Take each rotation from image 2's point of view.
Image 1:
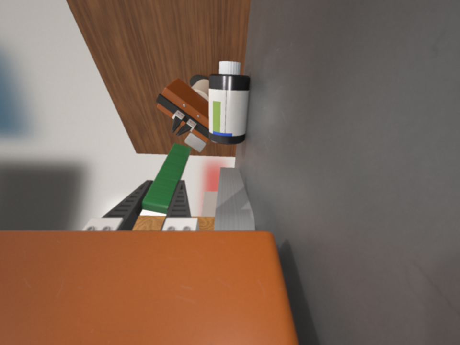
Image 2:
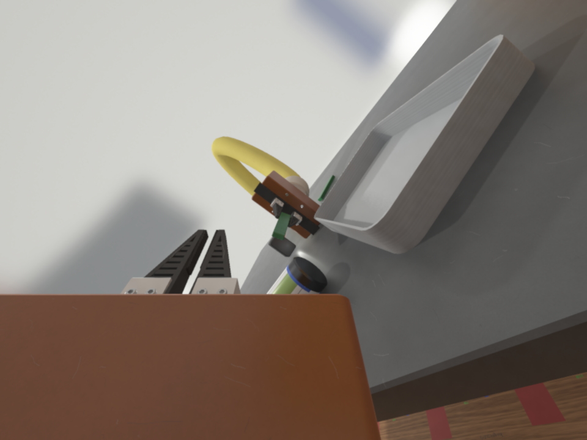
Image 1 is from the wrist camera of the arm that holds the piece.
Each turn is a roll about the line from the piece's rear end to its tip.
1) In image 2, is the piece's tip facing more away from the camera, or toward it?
Toward
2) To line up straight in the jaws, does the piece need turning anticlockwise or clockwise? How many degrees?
17° clockwise
